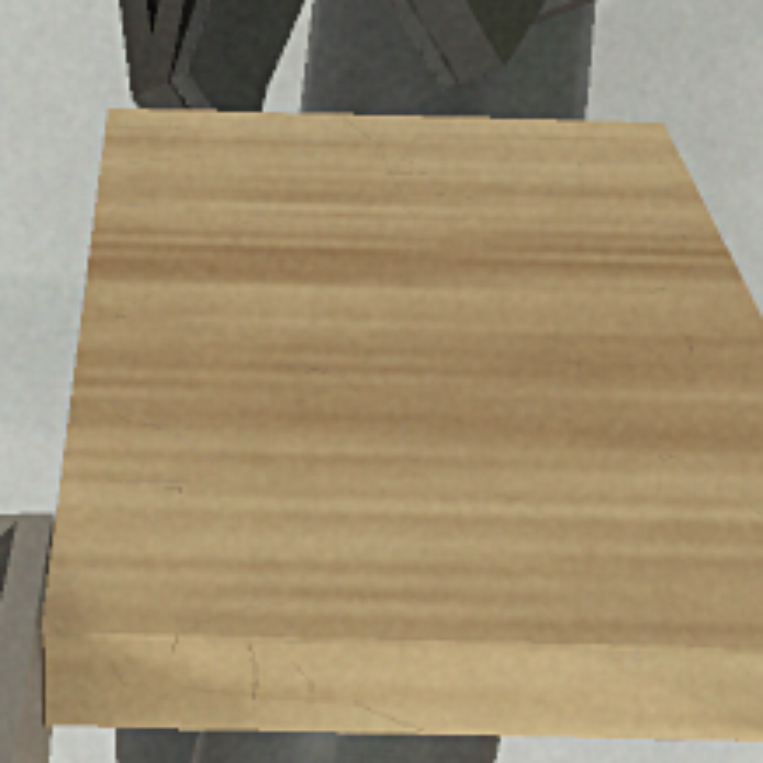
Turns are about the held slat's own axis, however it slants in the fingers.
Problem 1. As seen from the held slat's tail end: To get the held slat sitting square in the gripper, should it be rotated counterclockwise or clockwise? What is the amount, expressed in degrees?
2 degrees counterclockwise
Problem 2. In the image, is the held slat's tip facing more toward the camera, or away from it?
away
